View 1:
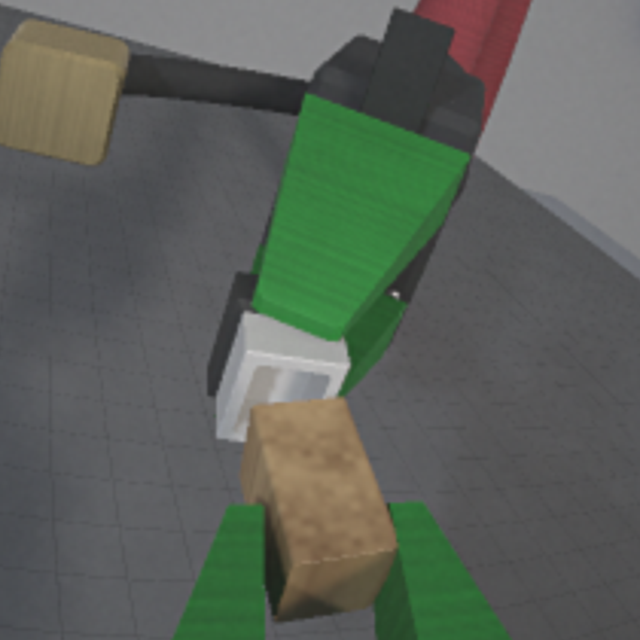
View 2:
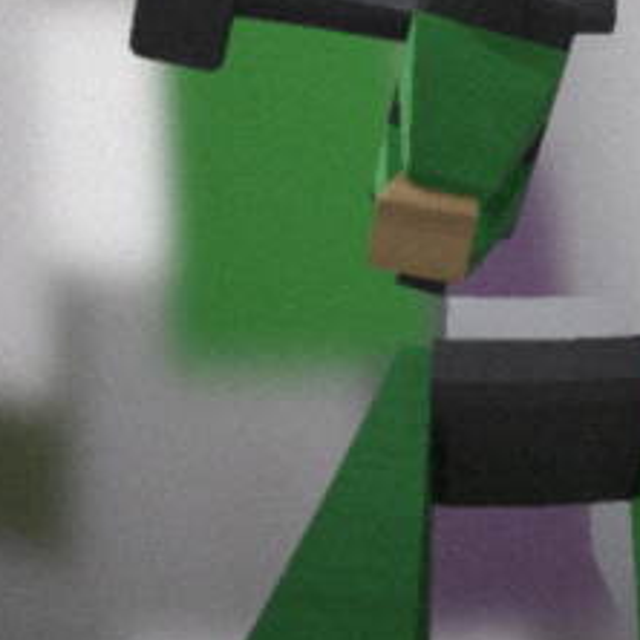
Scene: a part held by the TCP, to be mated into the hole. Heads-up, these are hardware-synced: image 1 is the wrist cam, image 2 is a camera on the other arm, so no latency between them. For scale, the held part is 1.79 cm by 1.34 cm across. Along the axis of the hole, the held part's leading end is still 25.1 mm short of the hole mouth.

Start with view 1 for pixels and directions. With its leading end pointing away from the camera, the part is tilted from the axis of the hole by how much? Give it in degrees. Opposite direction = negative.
-6
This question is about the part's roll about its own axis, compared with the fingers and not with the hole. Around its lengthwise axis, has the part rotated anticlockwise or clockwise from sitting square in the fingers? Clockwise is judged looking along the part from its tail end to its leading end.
clockwise
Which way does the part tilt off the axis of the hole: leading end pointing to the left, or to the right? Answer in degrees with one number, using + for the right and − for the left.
-8
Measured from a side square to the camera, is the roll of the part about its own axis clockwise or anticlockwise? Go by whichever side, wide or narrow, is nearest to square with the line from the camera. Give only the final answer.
clockwise
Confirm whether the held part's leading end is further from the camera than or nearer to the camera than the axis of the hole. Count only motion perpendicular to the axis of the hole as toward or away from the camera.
nearer
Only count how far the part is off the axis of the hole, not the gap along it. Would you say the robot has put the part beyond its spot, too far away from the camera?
No
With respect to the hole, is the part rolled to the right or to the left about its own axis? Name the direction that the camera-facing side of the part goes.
left
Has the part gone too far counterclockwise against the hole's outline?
Yes
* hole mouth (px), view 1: (281, 405)
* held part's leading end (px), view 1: (290, 439)
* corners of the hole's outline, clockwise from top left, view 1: (256, 364), (333, 375), (303, 441), (231, 432)
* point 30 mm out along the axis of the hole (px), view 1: (295, 537)
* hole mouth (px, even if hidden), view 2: (529, 349)
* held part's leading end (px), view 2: (420, 242)
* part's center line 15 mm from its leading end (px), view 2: (429, 220)
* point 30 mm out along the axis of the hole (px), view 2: (517, 258)
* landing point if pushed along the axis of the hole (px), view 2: (408, 317)
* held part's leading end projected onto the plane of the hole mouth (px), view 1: (277, 330)
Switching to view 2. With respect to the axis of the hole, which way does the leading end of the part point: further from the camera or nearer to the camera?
nearer
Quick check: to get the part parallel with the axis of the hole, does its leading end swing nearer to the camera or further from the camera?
further
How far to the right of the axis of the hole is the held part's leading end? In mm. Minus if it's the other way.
-18
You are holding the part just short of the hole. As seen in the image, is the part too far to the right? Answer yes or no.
No
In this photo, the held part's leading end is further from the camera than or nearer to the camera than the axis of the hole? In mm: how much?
6 mm nearer
